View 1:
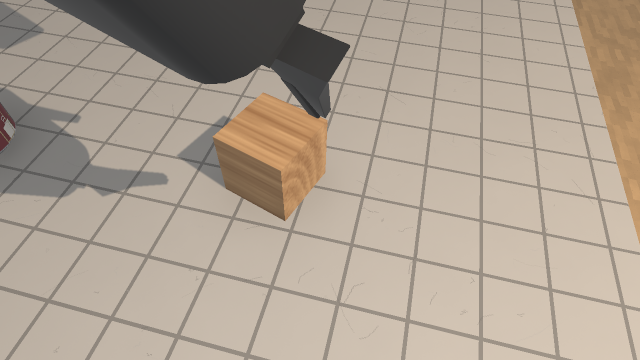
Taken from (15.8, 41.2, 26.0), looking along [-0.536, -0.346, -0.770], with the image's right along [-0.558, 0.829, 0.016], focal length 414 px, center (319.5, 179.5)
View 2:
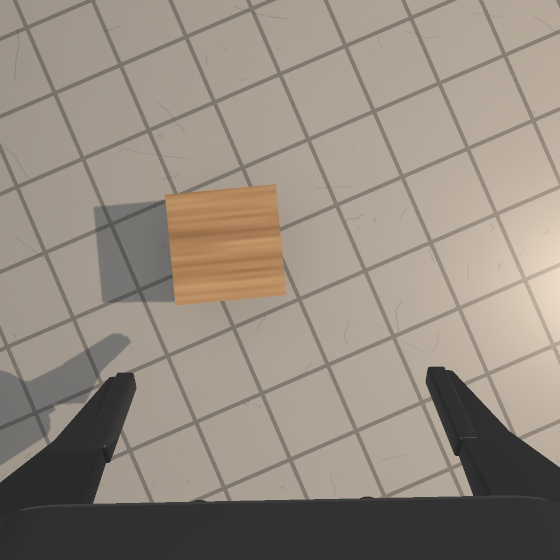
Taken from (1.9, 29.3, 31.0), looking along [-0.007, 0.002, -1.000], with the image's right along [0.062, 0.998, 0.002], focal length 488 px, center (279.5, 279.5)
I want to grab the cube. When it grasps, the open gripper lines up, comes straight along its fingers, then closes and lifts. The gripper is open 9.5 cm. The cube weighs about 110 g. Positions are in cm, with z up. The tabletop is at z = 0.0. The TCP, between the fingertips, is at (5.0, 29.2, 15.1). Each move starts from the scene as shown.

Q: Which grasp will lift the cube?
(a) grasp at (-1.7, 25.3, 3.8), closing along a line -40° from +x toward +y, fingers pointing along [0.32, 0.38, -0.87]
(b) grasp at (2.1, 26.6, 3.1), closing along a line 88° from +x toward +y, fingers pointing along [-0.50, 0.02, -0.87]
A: (b)
